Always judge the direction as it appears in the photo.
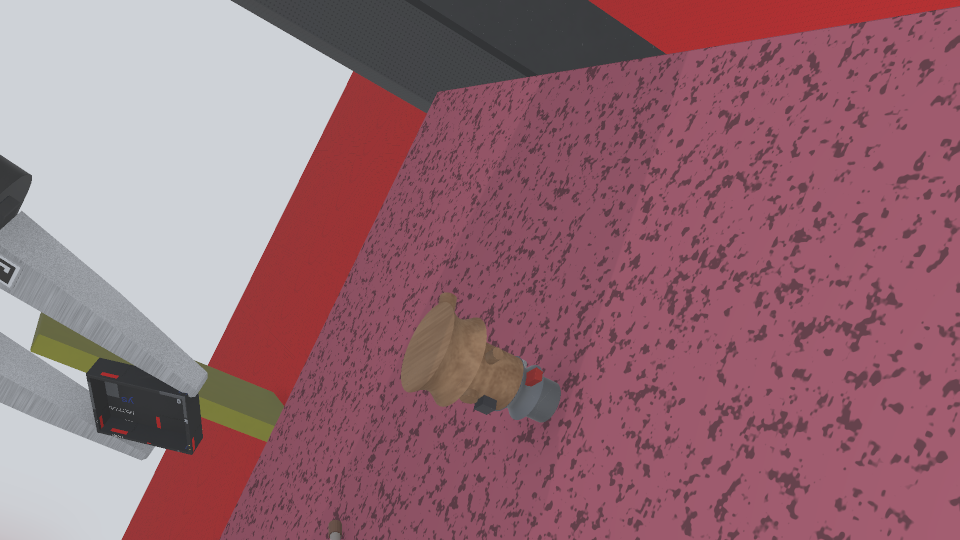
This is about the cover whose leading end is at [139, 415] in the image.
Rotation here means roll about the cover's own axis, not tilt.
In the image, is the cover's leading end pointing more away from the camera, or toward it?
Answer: Toward
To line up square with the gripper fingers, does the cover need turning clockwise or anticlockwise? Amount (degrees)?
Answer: 30° clockwise
